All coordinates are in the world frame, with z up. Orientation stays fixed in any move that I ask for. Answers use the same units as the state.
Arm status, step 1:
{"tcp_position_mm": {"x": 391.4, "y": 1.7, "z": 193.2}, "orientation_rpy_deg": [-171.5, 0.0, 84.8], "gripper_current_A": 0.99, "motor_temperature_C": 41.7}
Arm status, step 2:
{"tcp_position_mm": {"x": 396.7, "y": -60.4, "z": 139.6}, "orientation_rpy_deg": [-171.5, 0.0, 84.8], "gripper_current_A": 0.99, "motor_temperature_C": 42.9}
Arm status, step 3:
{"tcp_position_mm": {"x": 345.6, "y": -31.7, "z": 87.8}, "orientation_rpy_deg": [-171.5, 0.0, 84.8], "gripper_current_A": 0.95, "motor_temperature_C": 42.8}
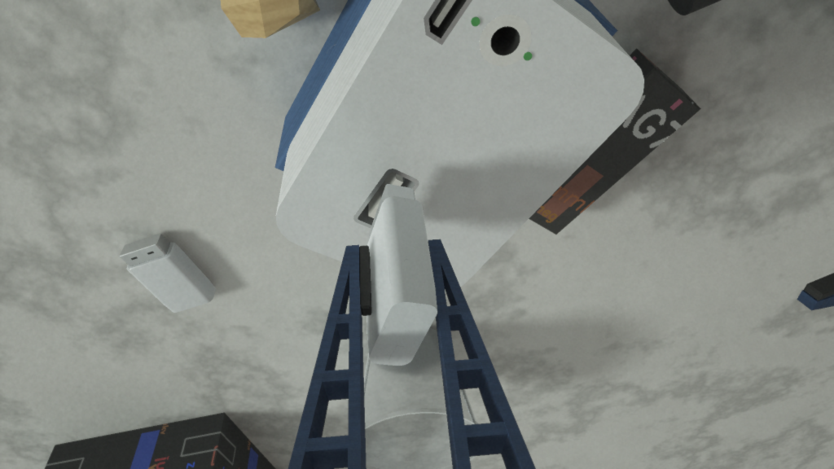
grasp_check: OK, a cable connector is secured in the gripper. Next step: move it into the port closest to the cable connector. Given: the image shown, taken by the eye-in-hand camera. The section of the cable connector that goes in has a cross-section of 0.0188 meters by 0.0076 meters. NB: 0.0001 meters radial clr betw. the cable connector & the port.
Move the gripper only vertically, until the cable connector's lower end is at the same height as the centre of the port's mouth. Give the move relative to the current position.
{"x": 0.0, "y": 0.0, "z": -7.0}
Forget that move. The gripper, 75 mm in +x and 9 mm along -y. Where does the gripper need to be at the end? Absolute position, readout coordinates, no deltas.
{"x": 420.6, "y": -40.7, "z": 87.8}
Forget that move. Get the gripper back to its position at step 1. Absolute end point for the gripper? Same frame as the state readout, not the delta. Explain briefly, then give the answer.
Now at {"x": 345.6, "y": -31.7, "z": 87.8}
Move by {"x": 45.8, "y": 33.4, "z": 105.4}
x: 345.6 + 45.8 = 391.4
y: -31.7 + 33.4 = 1.7
z: 87.8 + 105.4 = 193.2
=> {"x": 391.4, "y": 1.7, "z": 193.2}
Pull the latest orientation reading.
[-171.5, 0.0, 84.8]
